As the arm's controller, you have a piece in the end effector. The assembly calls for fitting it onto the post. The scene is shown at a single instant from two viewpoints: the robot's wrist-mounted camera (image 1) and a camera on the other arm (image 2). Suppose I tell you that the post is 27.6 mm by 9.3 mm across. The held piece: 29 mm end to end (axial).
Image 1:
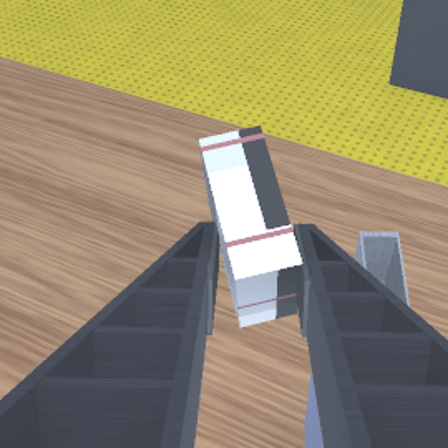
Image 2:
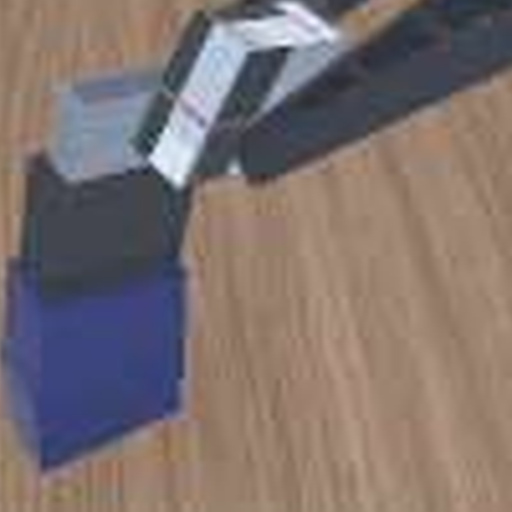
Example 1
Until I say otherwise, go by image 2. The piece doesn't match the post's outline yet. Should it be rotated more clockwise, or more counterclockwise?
It should be rotated more clockwise.
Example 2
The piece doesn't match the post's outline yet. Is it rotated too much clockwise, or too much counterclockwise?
It's rotated too much counterclockwise.
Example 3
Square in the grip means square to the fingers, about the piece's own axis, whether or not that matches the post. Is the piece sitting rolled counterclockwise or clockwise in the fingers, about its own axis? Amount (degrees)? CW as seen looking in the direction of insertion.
counterclockwise, 15 degrees
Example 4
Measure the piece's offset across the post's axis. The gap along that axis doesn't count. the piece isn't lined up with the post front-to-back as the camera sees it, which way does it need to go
back, away from the camera
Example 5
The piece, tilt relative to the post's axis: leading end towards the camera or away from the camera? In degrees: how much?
towards, 8 degrees
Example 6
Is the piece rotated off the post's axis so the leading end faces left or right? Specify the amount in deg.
left, 13 degrees
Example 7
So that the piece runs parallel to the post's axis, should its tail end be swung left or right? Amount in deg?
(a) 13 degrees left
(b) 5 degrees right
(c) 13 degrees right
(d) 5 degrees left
a
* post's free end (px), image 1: (385, 277)
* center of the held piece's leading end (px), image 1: (251, 257)
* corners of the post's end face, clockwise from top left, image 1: (359, 230), (398, 231), (413, 328), (370, 327)
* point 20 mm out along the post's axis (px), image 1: (400, 219)
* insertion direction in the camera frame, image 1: [0.00, 0.63, 0.78]
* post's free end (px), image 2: (127, 84)
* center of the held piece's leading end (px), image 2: (207, 154)
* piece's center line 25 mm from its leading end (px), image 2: (264, 41)
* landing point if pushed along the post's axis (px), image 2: (203, 174)
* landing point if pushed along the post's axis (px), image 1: (250, 270)
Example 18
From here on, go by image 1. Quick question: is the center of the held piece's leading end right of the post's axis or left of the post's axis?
left
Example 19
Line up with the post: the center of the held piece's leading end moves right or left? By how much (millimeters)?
right, 31 mm
